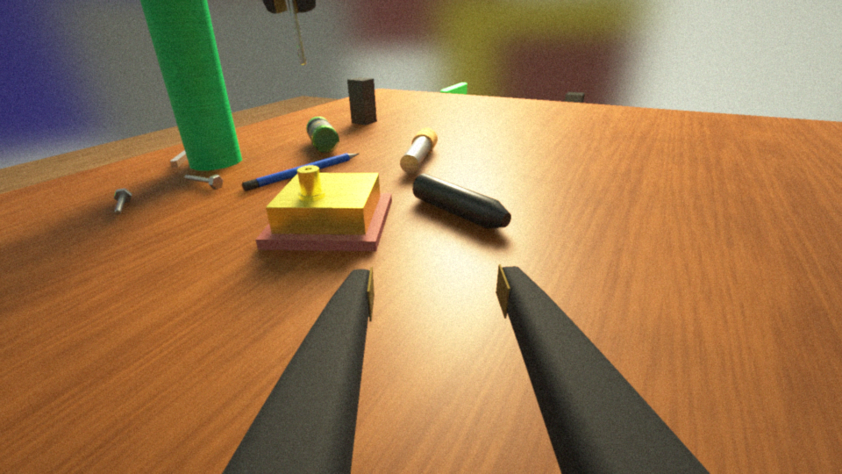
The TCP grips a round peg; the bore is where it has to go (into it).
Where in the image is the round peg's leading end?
(303, 64)
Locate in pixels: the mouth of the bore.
(307, 168)
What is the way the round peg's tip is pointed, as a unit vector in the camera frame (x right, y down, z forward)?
[0.06, 0.87, 0.49]
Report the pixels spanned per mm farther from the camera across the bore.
0.4
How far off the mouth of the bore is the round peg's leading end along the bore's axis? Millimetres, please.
70.6 mm
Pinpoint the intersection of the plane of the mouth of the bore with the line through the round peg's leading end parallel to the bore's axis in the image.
(318, 165)
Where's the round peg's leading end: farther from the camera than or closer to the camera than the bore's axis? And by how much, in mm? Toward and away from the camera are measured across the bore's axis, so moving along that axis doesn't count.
Unclear from this view: somewhere between 1.0 mm closer and 9.0 mm farther. A closer look or another angle would help.
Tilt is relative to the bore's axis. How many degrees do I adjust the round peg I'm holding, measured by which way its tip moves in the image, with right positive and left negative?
-2°
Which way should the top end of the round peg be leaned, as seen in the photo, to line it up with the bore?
Right
